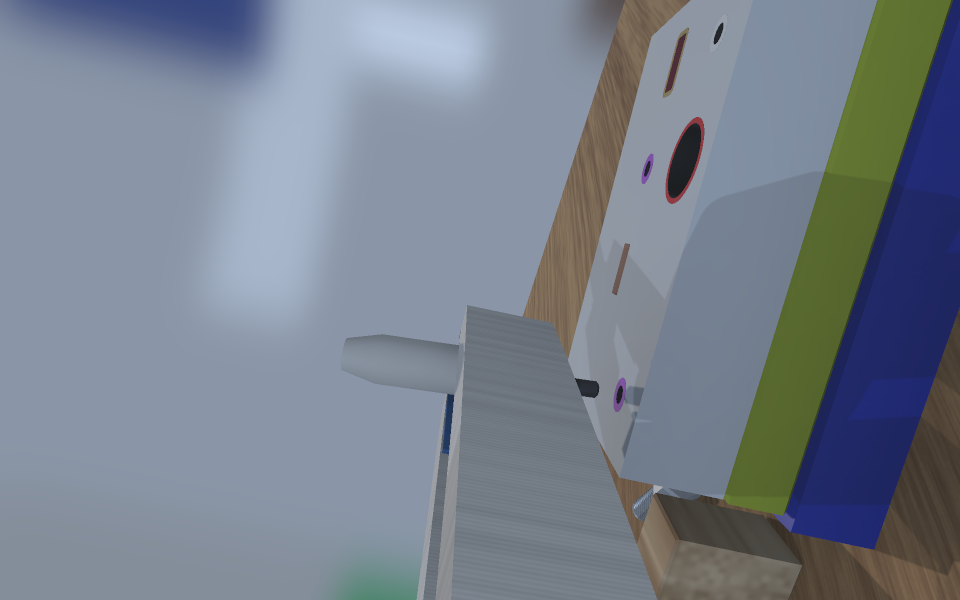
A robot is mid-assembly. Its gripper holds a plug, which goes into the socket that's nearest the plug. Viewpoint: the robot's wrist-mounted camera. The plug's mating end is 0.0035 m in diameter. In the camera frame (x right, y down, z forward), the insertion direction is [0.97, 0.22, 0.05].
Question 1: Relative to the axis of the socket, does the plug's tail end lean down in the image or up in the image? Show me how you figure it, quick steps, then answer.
Leading end at [597, 389]
50 mm back along its center line: [358, 355]
If it were straight, that would be at [361, 338]
The difference has a component of 18.1 px down in the image
At about 4.93 px/mm, that's 18.1 / 4.93 = 3.7 mm
Its tail end leans asin(3.7 / 50) = 4° that way, so its leading end points up in the image
Answer: Down
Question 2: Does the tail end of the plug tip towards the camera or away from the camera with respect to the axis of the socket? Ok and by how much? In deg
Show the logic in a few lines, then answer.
If it were straight, the plug would be seen about 75° from end-on
It's seen about 76° from end-on
Its tail end leans 76 - 75 = 1° away from the camera, so its leading end points towards the camera
Answer: Away, 1 degree
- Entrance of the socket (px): [619, 394]
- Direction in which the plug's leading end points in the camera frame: [0.99, 0.15, 0.04]
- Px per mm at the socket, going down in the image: 4.8
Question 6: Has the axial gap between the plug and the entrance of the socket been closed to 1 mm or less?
No
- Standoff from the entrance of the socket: 4.7 mm
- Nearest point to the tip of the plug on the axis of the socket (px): [597, 389]
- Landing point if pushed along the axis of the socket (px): [619, 394]
